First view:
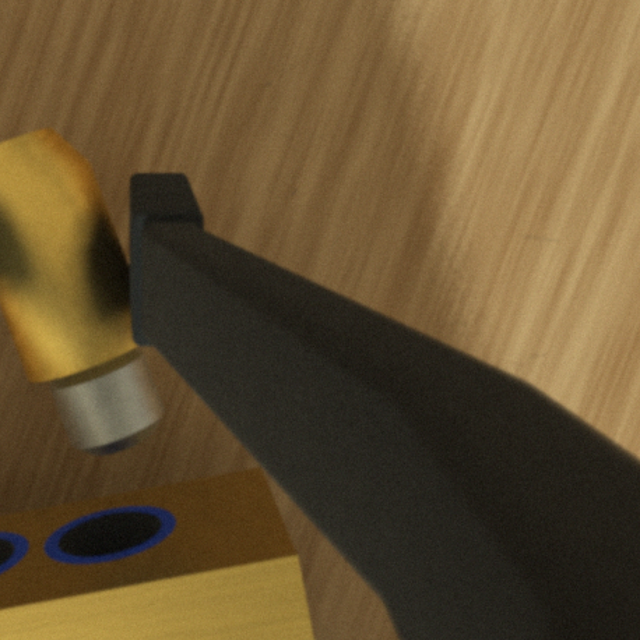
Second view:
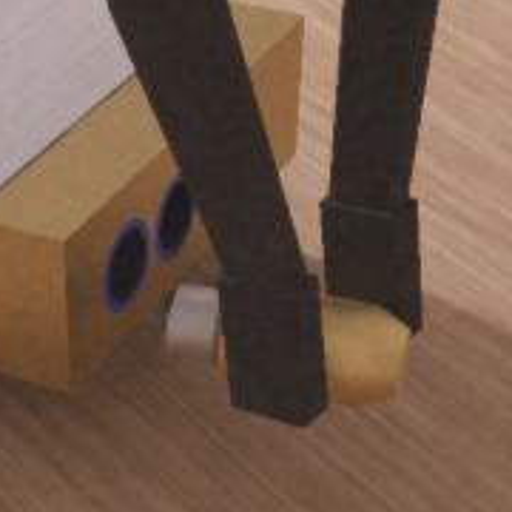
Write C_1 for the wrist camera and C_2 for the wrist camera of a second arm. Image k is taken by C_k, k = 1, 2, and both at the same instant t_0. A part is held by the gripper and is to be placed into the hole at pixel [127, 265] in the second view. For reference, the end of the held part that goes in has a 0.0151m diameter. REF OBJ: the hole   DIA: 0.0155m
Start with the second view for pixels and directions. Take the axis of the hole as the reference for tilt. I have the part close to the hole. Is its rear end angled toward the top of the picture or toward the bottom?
Top

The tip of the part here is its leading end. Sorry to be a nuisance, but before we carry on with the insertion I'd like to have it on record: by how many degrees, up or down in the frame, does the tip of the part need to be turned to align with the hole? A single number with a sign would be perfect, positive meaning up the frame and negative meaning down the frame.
+4°

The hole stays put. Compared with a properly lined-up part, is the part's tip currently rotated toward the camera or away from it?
The tip is rotated 8° toward the camera.

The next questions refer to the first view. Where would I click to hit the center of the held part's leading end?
[123, 440]

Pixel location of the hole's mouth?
[110, 533]

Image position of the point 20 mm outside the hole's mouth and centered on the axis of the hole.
[83, 401]

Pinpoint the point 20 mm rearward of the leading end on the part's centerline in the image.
[77, 318]

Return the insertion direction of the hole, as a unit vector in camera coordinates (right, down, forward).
[0.19, 0.98, 0.05]

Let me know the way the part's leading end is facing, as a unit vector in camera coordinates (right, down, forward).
[0.35, 0.94, 0.03]

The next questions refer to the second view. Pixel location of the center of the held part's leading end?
[166, 317]

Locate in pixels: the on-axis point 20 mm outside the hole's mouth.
[215, 289]

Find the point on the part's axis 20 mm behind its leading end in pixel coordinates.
[262, 336]

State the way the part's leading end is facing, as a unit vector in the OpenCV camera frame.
[-0.94, -0.23, 0.24]

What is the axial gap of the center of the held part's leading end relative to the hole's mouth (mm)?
11.2 mm

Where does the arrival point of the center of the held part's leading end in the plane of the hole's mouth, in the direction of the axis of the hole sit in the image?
[118, 304]

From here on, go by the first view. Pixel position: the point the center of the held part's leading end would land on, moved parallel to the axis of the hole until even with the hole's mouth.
[137, 511]

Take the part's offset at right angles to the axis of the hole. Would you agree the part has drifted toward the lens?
No
